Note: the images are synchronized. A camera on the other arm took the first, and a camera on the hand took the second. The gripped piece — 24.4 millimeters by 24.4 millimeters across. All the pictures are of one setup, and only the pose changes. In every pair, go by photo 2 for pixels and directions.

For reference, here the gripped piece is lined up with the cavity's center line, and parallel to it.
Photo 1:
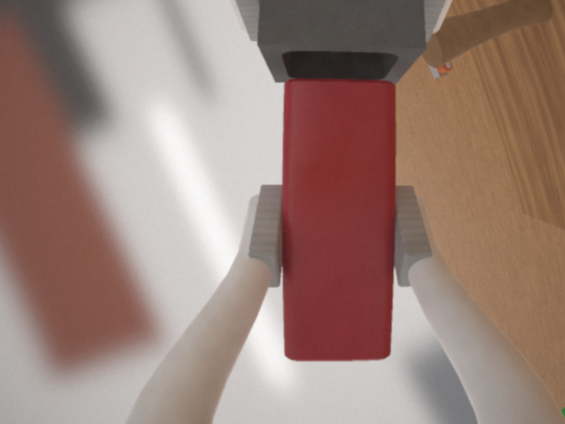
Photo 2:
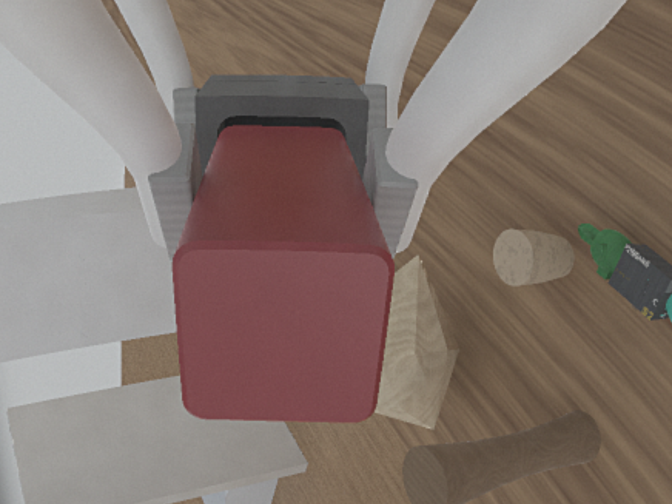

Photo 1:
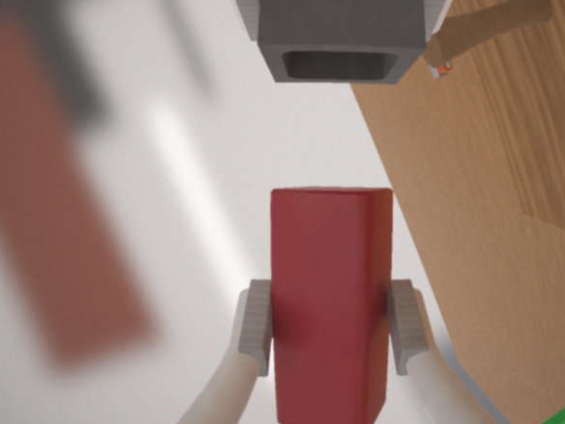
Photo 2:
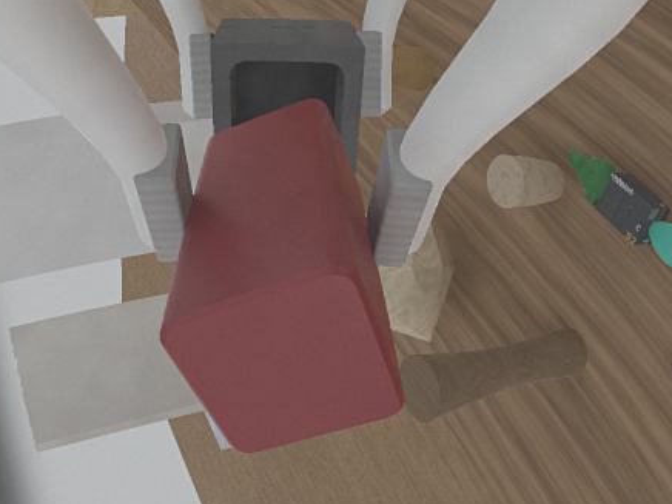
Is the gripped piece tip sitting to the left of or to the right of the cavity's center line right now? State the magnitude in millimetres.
Left, 1 mm

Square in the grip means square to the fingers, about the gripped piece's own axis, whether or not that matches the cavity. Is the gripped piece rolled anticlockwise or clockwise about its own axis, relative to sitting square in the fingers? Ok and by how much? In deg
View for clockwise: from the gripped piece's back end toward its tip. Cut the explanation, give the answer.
Anticlockwise, 23°

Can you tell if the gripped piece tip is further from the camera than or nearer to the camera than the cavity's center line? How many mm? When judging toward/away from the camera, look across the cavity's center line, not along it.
Further, 2 mm
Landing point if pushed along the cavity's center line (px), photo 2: [284, 121]

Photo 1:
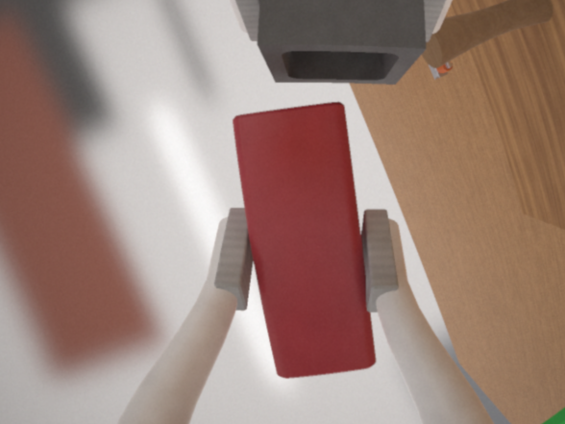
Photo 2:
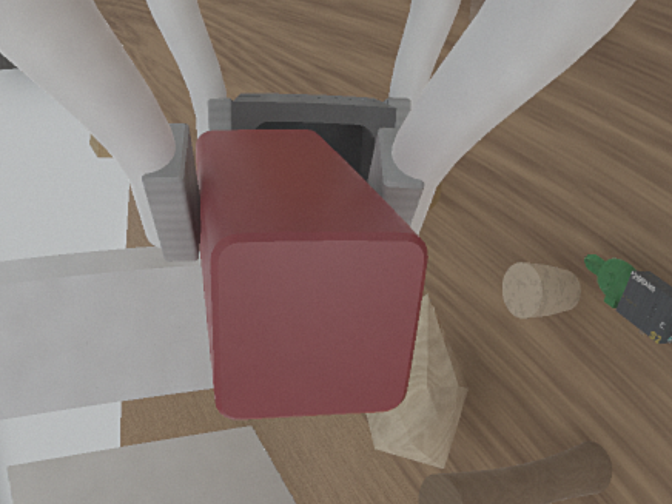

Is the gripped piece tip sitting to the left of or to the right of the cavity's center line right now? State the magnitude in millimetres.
Left, 11 mm

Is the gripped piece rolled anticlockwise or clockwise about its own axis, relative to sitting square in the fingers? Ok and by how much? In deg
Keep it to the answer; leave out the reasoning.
0°

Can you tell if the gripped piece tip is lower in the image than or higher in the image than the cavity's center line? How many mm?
0 mm
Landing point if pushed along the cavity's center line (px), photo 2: [259, 177]

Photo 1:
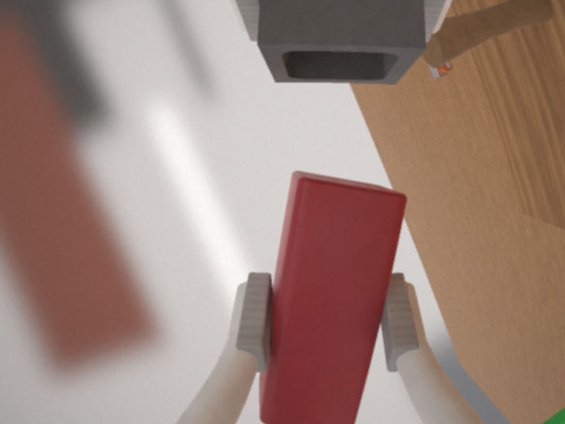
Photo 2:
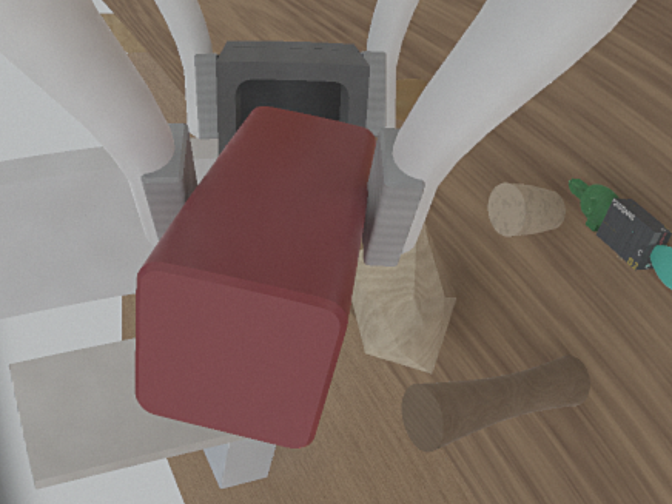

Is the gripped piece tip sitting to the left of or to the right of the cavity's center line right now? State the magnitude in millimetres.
Right, 2 mm

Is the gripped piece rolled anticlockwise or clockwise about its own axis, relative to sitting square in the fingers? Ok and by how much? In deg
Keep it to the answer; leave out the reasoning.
Clockwise, 8°

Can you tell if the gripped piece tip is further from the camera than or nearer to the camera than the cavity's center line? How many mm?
0 mm
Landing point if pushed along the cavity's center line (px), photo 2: [300, 132]
